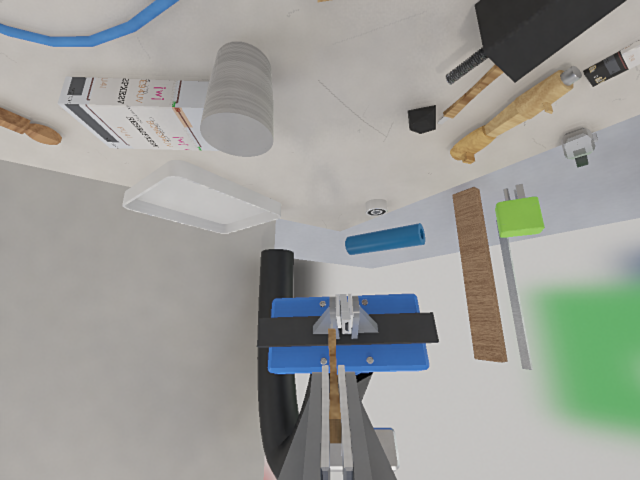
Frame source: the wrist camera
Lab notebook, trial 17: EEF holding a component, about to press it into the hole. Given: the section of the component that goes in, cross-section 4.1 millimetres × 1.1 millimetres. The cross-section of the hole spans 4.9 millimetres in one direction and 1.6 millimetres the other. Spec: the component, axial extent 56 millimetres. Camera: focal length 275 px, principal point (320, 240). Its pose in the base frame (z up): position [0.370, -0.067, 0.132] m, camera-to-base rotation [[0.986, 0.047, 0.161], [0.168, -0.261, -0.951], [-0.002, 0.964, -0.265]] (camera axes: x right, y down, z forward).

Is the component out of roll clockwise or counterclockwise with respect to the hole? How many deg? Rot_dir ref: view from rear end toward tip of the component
Unclear from this view: somewhere between 10° clockwise and 18° counterclockwise. A closer look or another angle would help.
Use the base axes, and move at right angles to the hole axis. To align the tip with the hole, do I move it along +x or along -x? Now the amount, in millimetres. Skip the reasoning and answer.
+x, 7.0 mm
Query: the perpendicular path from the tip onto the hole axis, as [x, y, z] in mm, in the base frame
[7.0, 1.5, 0.0]
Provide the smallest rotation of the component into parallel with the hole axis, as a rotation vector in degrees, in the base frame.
[-5, -1, 1]
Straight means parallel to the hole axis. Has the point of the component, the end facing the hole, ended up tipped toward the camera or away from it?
Toward the camera
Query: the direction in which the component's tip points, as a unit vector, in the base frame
[0.17, -0.88, -0.45]
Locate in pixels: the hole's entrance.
(346, 326)
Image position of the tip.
(331, 327)
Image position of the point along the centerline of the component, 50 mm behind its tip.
(334, 413)
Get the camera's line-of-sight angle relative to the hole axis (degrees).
24°
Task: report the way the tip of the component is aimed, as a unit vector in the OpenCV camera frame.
[0.02, -0.19, 0.98]
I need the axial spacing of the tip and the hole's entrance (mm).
0.5 mm
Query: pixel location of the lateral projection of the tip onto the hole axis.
(346, 327)
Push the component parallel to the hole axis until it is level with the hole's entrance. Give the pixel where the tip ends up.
(331, 326)
